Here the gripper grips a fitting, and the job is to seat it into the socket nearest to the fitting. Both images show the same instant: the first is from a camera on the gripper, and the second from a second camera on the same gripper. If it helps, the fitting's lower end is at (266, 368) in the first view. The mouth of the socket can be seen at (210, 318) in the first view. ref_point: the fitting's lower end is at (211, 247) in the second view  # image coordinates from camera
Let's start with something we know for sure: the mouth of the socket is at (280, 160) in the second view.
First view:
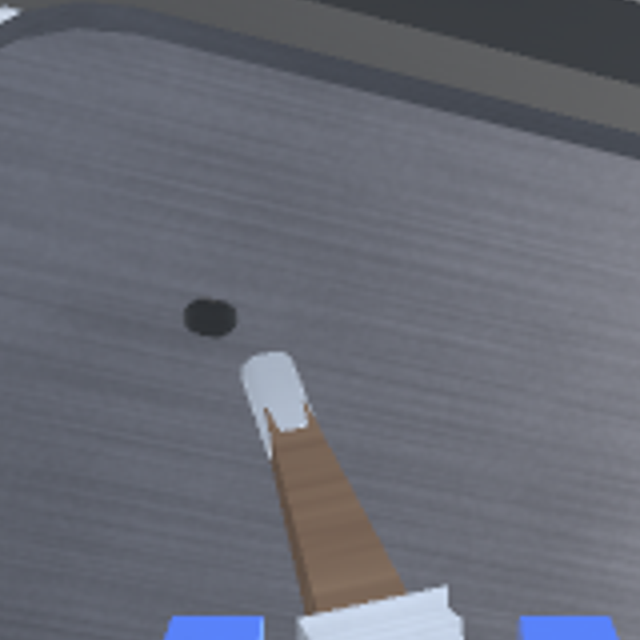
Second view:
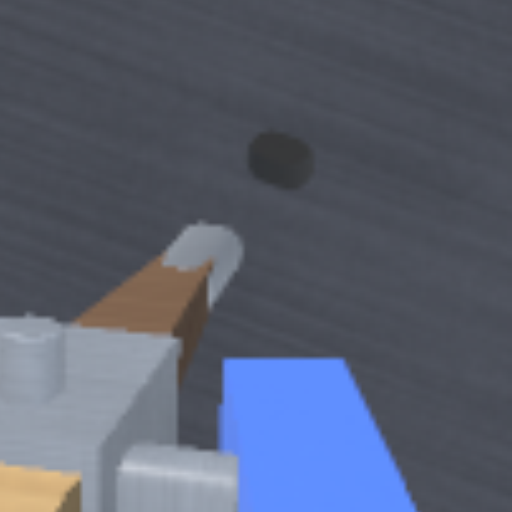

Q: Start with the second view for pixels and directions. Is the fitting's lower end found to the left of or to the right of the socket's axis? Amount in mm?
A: Left, 4.0 mm
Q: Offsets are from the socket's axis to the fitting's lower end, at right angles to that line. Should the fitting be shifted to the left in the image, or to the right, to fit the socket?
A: It should be shifted to the right.
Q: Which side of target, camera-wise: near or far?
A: Far.
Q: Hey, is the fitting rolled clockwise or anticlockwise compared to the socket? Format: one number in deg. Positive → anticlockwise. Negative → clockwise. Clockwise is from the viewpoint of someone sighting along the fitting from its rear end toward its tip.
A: 18
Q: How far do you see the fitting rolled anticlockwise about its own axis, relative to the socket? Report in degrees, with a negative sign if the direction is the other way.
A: 18
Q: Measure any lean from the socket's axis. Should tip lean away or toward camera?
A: toward
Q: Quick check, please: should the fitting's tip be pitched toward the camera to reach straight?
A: Yes
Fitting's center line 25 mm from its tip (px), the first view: (352, 602)
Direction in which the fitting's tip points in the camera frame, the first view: [-0.29, -0.37, 0.88]
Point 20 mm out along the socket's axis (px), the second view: (276, 264)
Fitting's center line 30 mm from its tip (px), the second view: (79, 423)
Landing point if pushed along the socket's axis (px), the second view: (218, 191)
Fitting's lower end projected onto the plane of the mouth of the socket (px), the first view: (259, 290)
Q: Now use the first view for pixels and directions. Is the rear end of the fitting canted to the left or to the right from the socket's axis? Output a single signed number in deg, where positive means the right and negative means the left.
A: 9
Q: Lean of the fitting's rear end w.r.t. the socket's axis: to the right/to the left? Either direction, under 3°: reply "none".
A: Right
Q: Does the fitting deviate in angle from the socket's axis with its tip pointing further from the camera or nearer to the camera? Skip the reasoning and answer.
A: Nearer
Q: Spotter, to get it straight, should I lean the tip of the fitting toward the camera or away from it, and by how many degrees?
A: Away from the camera, 3°
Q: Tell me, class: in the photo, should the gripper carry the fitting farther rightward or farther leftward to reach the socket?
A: It should carry it farther leftward.
